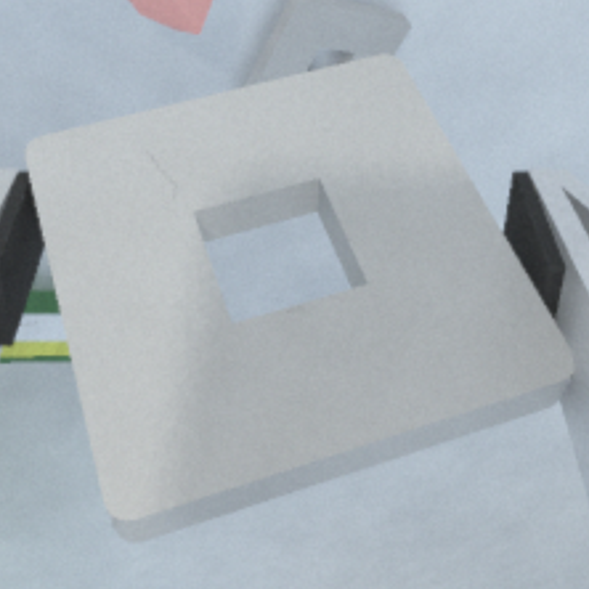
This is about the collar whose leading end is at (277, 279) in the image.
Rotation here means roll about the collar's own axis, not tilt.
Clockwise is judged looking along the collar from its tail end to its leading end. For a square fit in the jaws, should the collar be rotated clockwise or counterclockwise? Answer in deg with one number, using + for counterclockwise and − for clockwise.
-18
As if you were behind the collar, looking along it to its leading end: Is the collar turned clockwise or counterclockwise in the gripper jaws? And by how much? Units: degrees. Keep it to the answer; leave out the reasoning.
counterclockwise, 18°
